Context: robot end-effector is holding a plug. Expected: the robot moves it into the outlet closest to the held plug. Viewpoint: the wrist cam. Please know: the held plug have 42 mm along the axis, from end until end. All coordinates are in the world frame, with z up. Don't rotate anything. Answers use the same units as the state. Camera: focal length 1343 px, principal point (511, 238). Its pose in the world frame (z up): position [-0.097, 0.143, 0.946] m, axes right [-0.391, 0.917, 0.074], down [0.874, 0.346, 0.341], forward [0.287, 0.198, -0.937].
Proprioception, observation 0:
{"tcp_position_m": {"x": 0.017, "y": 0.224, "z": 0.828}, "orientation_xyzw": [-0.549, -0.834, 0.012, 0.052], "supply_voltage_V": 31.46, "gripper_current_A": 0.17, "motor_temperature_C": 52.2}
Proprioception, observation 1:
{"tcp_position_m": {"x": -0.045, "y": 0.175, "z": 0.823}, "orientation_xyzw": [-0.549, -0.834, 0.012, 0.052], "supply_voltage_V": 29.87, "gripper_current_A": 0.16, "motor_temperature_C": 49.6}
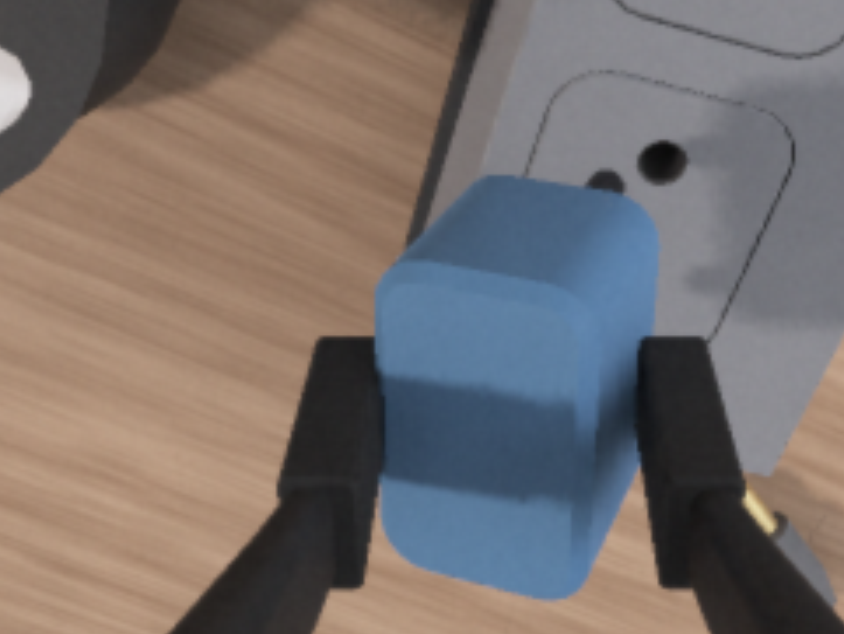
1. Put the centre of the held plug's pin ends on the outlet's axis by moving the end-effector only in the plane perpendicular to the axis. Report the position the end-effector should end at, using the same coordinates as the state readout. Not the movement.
{"x": -0.045, "y": 0.180, "z": 0.823}
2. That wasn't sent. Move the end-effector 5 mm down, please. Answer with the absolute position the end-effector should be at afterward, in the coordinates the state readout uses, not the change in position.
{"x": -0.045, "y": 0.175, "z": 0.818}
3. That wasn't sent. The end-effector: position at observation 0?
{"x": 0.017, "y": 0.224, "z": 0.828}
